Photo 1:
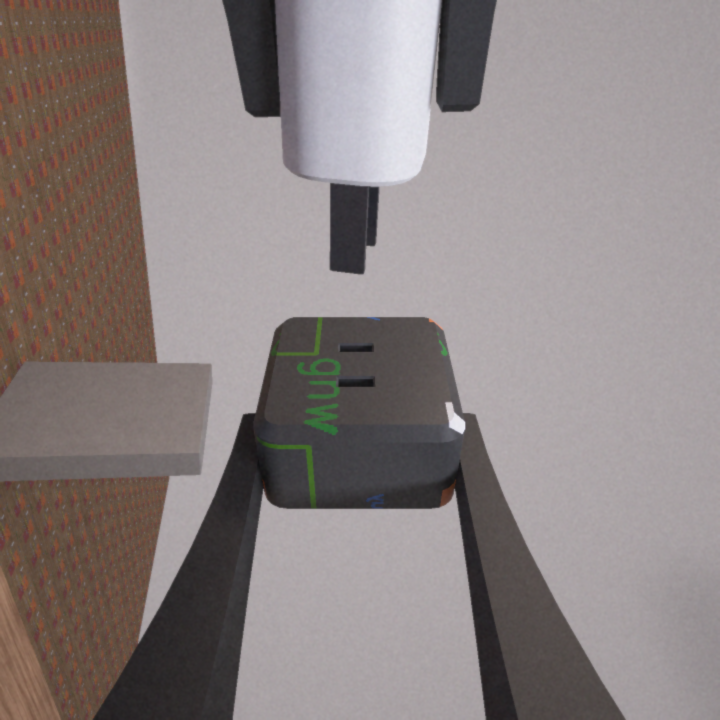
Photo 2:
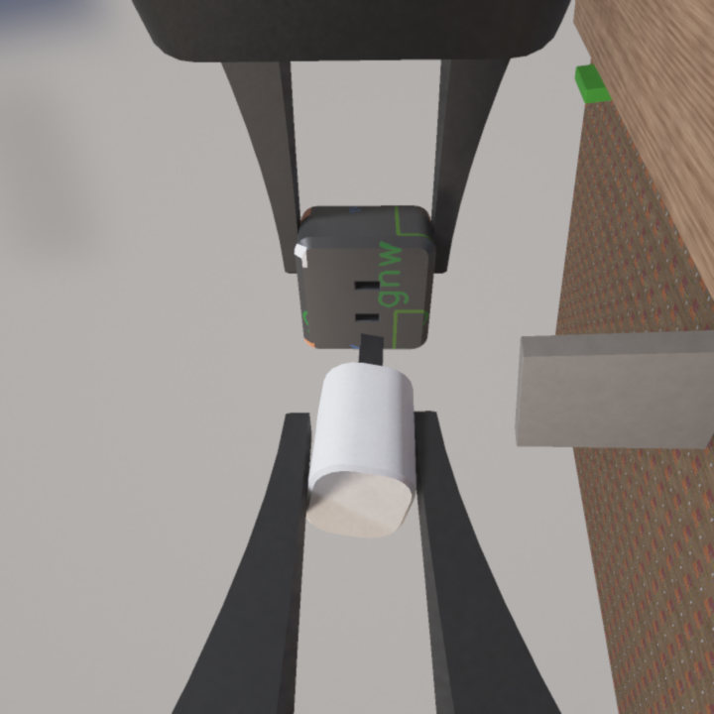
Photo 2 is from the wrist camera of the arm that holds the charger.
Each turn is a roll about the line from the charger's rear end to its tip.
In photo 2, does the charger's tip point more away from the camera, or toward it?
Away
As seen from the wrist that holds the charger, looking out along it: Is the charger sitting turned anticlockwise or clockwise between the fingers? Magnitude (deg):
11 deg clockwise
